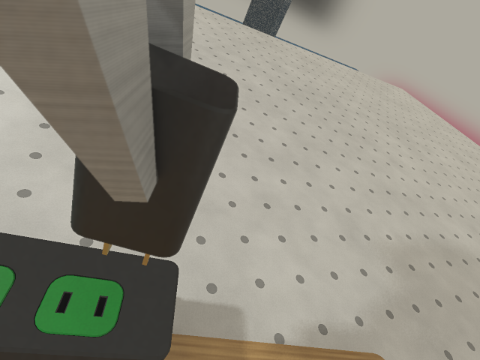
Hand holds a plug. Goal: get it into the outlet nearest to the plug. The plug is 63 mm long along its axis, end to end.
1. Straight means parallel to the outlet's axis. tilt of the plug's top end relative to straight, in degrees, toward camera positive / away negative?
-5°
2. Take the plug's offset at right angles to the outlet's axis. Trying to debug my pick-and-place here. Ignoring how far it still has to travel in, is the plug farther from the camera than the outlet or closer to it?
Farther
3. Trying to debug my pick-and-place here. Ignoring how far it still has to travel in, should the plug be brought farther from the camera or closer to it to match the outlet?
Closer
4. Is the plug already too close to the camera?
No
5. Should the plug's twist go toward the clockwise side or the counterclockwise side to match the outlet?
counterclockwise
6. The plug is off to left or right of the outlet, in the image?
Right
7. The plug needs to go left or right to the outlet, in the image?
Left
